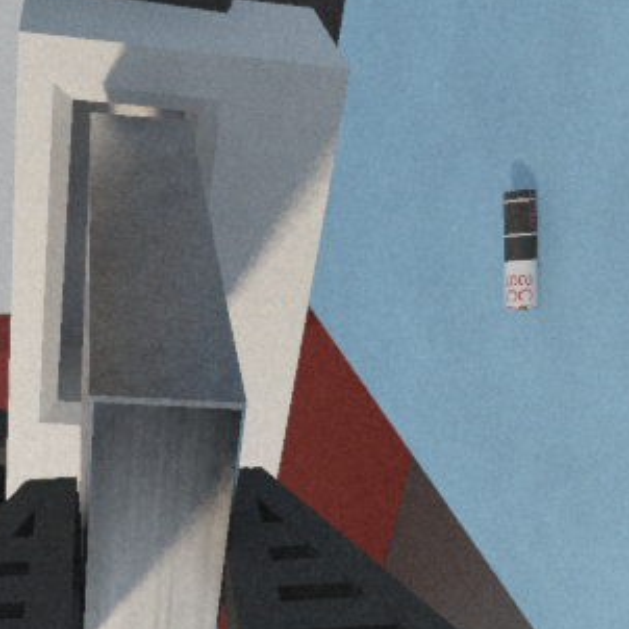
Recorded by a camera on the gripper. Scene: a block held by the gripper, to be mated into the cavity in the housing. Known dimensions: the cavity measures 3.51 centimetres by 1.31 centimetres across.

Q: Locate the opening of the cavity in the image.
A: (123, 273)
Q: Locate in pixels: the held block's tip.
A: (131, 266)
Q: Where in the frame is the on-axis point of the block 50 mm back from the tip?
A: (147, 531)
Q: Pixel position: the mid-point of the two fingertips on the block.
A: (146, 496)
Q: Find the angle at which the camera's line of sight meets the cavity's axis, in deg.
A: 23°
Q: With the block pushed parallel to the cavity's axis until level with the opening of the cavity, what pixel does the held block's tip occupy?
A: (131, 256)
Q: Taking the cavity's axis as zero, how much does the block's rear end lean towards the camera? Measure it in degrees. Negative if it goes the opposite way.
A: 0
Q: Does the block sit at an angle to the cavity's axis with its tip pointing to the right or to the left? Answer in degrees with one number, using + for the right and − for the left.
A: 0
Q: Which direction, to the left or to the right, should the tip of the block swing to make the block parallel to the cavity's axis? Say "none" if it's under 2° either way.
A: none
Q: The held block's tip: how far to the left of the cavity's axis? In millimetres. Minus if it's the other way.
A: -1.0
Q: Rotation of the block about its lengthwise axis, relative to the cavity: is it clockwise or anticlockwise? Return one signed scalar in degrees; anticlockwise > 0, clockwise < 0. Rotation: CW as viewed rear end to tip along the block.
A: 2
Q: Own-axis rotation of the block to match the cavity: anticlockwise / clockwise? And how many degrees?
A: clockwise, 2°
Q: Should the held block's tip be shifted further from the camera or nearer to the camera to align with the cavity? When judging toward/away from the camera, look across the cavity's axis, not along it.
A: further
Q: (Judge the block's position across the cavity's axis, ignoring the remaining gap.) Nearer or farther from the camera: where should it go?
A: farther
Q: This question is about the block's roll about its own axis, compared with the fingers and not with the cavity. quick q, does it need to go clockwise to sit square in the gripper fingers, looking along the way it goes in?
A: no
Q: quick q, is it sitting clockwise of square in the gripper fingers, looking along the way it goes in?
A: yes
